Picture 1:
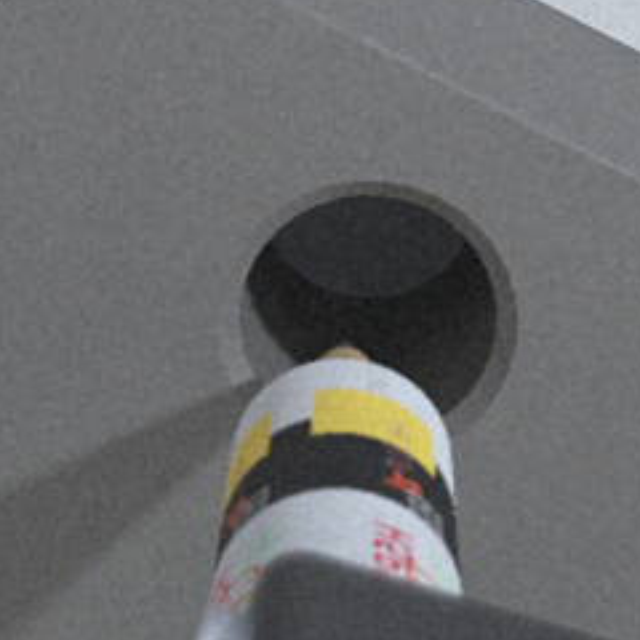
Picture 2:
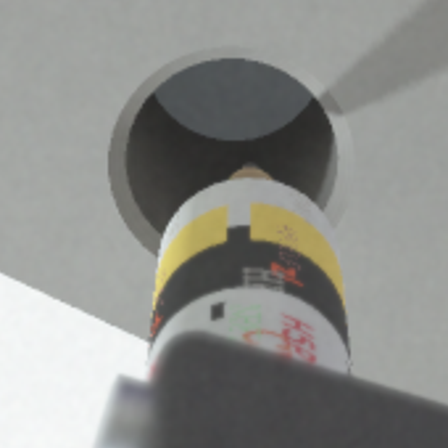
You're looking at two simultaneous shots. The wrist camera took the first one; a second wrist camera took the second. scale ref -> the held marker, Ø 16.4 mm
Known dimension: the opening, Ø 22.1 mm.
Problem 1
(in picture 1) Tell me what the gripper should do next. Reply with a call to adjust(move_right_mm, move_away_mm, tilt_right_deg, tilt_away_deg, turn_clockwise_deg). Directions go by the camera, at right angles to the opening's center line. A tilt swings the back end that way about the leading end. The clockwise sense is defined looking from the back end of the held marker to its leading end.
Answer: adjust(1.9, -1.0, 0, 0, 0)
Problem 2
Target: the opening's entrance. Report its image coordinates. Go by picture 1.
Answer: [367, 326]
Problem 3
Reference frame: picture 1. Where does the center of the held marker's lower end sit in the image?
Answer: [344, 350]
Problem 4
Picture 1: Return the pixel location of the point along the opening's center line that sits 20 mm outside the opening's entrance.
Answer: [366, 409]
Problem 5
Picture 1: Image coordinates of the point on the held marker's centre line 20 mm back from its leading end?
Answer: [341, 436]
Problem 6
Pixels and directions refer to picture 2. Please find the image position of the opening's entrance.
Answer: [231, 166]
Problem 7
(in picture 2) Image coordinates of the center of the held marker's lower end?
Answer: [250, 170]
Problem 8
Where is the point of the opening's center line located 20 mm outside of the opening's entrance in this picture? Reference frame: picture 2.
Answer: [229, 236]
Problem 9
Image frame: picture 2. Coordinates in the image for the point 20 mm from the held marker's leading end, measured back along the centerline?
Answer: [249, 242]
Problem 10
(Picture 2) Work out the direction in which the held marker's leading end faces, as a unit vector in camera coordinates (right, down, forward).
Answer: [0.04, -0.38, 0.93]
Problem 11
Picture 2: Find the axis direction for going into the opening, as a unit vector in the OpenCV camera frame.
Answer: [0.03, -0.37, 0.93]
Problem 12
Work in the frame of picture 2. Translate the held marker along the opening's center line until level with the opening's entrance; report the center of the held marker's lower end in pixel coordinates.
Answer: [250, 158]
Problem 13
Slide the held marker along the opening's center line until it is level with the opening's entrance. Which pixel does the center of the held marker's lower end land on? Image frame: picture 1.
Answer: [345, 336]
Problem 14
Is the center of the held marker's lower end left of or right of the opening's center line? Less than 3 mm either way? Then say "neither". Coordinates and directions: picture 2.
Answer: neither
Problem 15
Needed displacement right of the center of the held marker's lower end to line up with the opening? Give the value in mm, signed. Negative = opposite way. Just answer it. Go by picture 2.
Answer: -2
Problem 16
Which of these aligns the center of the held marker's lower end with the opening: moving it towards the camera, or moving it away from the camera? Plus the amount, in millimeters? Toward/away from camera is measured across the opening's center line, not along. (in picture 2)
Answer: 1 mm away
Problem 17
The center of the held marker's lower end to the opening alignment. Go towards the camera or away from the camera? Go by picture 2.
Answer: Away
